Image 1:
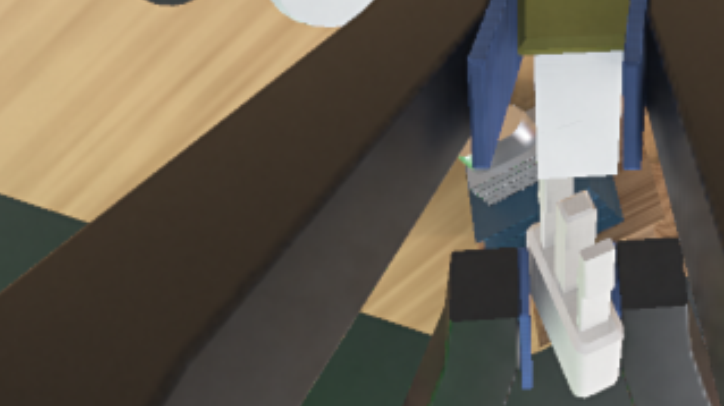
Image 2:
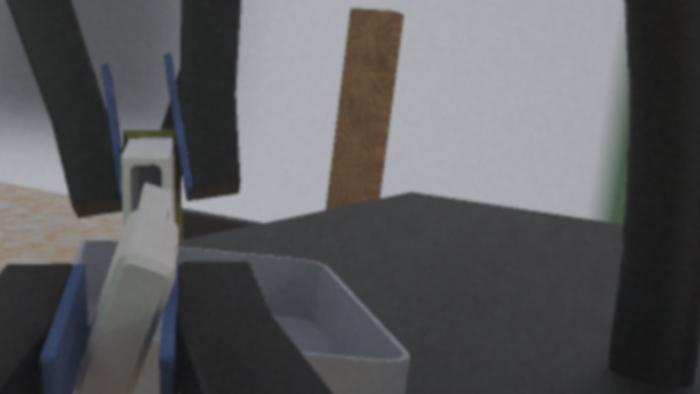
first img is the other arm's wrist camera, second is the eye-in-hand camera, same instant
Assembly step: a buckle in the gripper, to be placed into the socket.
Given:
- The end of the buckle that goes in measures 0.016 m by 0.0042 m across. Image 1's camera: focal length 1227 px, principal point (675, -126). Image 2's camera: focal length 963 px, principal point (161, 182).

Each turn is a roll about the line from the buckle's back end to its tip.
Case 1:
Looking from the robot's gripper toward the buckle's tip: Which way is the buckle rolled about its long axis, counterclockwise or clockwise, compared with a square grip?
Clockwise
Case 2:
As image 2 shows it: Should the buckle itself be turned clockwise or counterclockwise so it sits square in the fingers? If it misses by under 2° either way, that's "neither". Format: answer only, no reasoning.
Counterclockwise
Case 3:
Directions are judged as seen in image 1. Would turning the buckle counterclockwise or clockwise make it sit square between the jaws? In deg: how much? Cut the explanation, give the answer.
Clockwise, 21°
